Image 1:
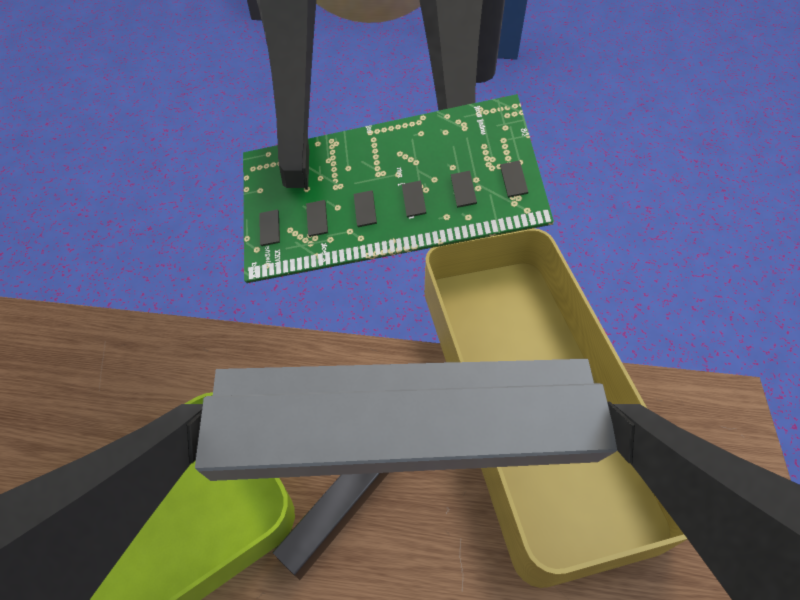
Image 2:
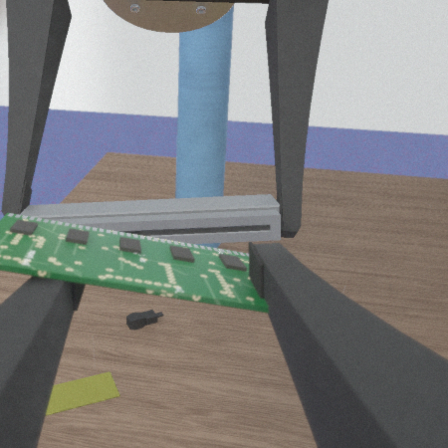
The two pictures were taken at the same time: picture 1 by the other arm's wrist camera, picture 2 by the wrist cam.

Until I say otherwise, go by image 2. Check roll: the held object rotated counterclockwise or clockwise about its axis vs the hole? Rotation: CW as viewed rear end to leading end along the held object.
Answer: clockwise

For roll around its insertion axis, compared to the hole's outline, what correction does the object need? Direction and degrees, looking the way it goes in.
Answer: Counterclockwise 14°

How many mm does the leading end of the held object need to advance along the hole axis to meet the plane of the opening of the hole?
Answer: 31 mm

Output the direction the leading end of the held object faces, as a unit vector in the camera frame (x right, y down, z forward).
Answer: [-0.08, -0.08, 0.99]

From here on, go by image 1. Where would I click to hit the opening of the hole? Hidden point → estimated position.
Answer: (407, 370)

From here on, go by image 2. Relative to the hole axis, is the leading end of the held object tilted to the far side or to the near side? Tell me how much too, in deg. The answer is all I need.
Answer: far side, 5°

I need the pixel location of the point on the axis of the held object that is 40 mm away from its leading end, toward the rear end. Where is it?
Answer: (164, 285)

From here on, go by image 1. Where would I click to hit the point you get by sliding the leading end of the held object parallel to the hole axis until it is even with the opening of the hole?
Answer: (401, 358)

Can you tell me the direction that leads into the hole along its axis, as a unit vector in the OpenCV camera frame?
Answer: [0.06, 0.87, -0.48]

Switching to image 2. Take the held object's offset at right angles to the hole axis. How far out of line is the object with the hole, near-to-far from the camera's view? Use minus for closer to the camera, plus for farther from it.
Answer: -8 mm

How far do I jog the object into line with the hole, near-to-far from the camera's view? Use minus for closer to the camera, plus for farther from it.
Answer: +8 mm

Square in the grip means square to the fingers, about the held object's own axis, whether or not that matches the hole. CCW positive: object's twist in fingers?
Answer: -13°

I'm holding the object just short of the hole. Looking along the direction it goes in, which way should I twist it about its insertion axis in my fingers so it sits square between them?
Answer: Counterclockwise

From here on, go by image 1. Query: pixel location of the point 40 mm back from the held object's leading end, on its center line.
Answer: (379, 138)

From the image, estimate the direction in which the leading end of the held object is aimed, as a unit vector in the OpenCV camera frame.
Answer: [0.13, 0.90, -0.41]

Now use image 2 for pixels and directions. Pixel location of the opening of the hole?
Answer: (149, 233)

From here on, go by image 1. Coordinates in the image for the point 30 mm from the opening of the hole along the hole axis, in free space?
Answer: (400, 271)

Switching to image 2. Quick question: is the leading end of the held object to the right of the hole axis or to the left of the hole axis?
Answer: right

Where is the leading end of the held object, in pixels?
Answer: (152, 239)

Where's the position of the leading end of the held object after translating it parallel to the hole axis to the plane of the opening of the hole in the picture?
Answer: (153, 211)

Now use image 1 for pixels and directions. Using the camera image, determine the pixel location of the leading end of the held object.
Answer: (395, 253)

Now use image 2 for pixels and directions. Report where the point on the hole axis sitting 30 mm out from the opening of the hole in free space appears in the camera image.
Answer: (147, 265)

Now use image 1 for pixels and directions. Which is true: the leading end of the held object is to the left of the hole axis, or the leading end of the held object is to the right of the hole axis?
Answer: left

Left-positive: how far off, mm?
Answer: 1 mm
